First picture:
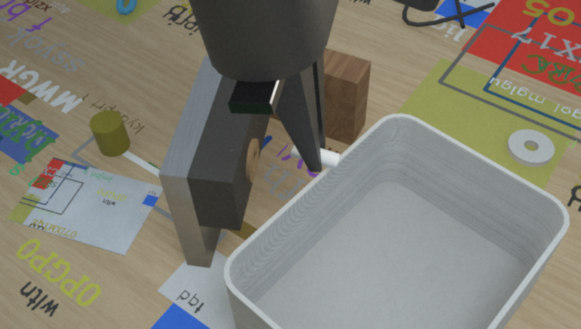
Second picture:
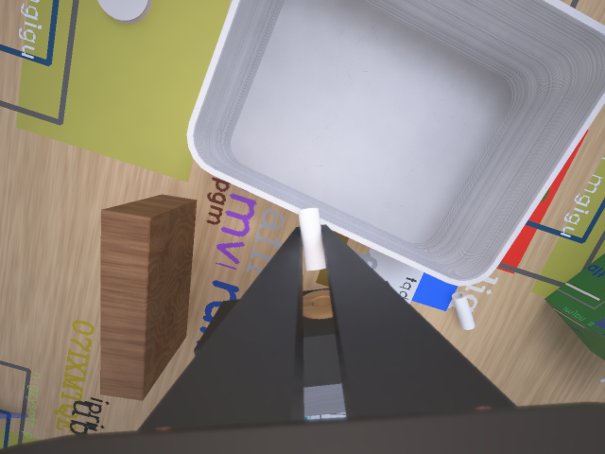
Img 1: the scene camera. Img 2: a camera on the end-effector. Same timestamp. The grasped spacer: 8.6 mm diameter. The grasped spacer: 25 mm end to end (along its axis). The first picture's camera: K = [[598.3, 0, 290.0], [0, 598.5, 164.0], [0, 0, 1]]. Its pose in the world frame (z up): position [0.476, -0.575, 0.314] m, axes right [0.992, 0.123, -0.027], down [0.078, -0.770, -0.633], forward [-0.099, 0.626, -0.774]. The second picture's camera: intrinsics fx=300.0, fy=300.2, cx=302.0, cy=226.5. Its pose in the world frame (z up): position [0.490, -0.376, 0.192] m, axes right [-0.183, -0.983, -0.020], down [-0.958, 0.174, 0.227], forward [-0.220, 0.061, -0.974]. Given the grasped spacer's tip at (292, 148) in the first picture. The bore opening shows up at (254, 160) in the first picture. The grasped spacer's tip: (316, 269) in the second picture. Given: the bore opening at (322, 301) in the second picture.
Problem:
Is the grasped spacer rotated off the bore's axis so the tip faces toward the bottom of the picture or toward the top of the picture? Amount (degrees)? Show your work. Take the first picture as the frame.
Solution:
Tip at (292, 148)
20 mm back along its center line: (328, 159)
If it were straight, that would be at (330, 152)
The difference has a component of 6.7 px toward the bottom of the picture
At about 1.91 px/mm, that's 6.7 / 1.91 = 3.5 mm
Its rear end leans asin(3.5 / 20) = 10° that way, so its tip points toward the top of the picture
So: Up, 10°

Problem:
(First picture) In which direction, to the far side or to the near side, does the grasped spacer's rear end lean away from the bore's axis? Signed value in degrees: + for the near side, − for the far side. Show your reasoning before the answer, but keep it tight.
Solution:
If it were straight, the grasped spacer would be seen about 83° from end-on
It's seen about 96° from end-on
Its rear end leans 96 - 83 = 13° to the far side, so its tip points to the near side
So: -13

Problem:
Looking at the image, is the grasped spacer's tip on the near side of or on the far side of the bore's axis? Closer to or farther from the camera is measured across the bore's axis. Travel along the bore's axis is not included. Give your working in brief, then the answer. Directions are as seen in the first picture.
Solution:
The first picture: tip at (292, 148), bore at (254, 160)
The second picture: tip at (316, 269), bore at (322, 301)
Let g be the gap along the axis, d the offset away from the first picture's camera, and s the offset downward in the first picture
s ≈ -8.9 mm
In the first picture it looks 19.2 mm out along the axis: 0.98 g + 0.19 d = 19.2
In the second picture it looks -0.7 mm across the axis (right is positive): -0.62 d + 0.78 s = -0.7
Solving: g = 21.5 mm, d = -10.1 mm
So: Near side
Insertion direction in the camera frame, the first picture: [-0.99, -0.11, 0.13]
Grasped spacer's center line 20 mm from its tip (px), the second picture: (309, 220)
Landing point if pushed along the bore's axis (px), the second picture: (322, 316)
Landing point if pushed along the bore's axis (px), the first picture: (252, 143)

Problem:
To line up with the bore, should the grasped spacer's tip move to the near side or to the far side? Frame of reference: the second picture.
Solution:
Far side

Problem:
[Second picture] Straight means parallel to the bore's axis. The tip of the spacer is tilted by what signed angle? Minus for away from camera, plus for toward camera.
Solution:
+17°

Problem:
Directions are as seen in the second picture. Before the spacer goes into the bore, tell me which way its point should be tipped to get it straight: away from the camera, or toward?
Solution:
Away
